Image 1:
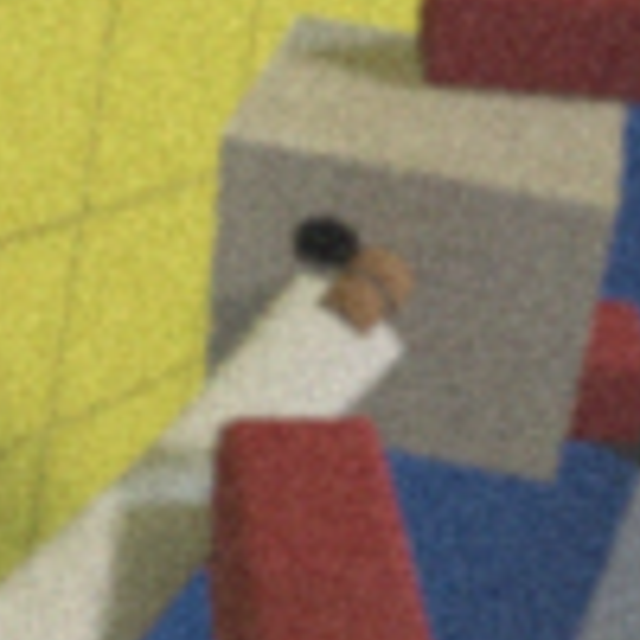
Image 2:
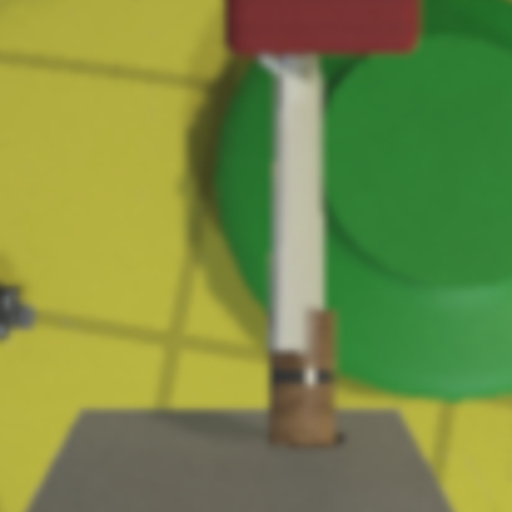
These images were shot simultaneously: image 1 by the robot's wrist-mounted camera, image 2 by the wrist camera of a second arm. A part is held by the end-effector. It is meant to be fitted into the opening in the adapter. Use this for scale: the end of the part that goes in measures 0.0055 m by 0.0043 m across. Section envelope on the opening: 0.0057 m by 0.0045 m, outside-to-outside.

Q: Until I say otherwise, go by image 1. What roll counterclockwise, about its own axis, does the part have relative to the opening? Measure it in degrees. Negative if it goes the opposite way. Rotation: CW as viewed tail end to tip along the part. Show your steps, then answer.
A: Across its tip, its midline runs from (354, 257) to (409, 295)
Matched to the opening, that would run from (351, 266) to (413, 286)
So it's rolled about 20° clockwise
So: -20
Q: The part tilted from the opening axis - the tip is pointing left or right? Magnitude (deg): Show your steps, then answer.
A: Tip at (382, 276)
30 mm back along its center line: (196, 481)
If it were straight, that would be at (292, 513)
The difference has a component of 100.8 px left
At about 15.68 px/mm, that's 100.8 / 15.68 = 6.4 mm
Its tail end leans asin(6.4 / 30) = 12° that way, so its tip points right
So: 12° right
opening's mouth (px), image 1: (325, 248)
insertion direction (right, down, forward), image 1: [0.35, -0.43, 0.83]
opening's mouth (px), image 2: (307, 437)
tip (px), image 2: (297, 443)
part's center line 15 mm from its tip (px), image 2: (298, 238)
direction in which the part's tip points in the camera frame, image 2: [-0.01, 1.00, 0.05]
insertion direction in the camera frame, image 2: [0.00, 0.96, 0.27]
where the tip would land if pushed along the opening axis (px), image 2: (297, 456)
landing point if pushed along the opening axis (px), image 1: (384, 270)
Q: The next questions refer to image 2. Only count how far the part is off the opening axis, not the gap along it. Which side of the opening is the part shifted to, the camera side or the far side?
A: The camera side, 5.0 mm.
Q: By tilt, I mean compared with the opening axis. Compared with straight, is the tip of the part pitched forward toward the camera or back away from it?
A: The tip is pitched forward toward the camera.
